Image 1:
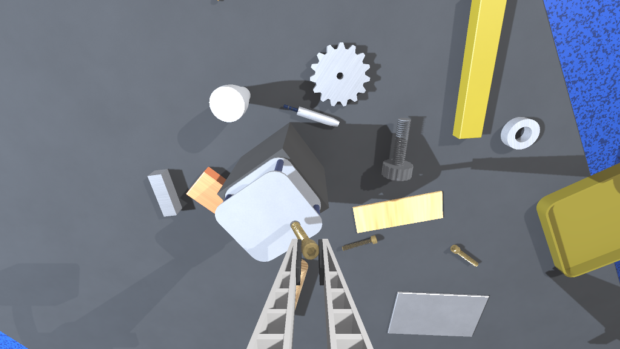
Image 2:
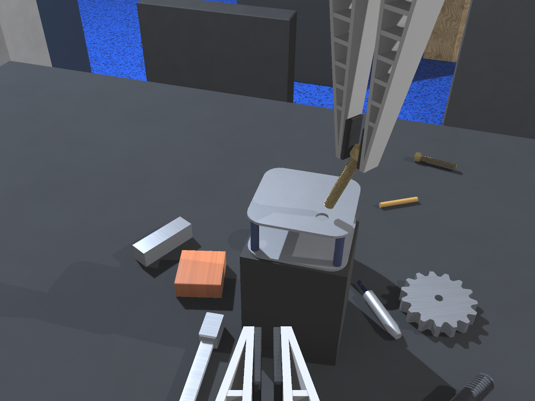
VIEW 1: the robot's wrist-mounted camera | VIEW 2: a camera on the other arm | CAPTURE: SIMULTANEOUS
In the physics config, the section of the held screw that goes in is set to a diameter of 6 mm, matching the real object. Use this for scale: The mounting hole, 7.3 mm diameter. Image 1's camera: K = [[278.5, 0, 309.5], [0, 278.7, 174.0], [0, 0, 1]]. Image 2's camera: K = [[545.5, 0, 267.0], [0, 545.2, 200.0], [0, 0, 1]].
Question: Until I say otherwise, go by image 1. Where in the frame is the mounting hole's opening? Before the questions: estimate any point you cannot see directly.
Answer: (295, 225)

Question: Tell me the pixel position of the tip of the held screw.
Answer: (295, 225)

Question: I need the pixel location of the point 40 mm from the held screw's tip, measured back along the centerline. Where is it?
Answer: (311, 251)

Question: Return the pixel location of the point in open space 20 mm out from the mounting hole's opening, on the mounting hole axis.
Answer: (293, 243)

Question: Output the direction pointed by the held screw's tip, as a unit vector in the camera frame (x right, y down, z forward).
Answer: [-0.26, -0.15, 0.95]

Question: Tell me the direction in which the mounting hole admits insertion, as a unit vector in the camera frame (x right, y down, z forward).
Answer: [0.00, -0.40, 0.92]

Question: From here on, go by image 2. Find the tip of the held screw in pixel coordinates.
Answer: (328, 205)

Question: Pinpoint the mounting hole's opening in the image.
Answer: (322, 217)

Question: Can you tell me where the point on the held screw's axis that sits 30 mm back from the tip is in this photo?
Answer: (353, 164)

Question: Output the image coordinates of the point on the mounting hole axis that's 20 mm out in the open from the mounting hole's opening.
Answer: (324, 188)

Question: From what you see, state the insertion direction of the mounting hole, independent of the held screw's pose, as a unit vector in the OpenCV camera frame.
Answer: [-0.01, 0.79, 0.61]

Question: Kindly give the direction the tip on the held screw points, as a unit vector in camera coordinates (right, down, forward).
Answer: [-0.36, 0.72, 0.60]

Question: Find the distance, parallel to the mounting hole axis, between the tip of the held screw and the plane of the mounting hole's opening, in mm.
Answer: 6.5 mm

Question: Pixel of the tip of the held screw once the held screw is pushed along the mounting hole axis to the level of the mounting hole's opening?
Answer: (327, 214)

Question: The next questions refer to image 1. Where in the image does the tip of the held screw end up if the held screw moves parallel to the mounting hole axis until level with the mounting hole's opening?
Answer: (295, 220)

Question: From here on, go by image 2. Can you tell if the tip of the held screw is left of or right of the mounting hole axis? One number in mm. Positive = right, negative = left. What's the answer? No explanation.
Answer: 2.8

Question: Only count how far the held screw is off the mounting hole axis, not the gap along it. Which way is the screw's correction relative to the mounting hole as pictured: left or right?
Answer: Left

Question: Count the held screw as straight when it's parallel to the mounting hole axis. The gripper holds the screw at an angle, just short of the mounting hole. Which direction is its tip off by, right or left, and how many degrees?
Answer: Left, 21 degrees

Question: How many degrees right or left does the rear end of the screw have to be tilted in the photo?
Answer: 21° left.

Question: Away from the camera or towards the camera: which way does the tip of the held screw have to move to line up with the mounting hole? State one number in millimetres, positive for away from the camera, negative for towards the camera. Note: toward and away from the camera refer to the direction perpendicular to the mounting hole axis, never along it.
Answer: -2.4

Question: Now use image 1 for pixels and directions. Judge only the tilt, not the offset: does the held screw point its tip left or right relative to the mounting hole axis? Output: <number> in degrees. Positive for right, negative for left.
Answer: -13
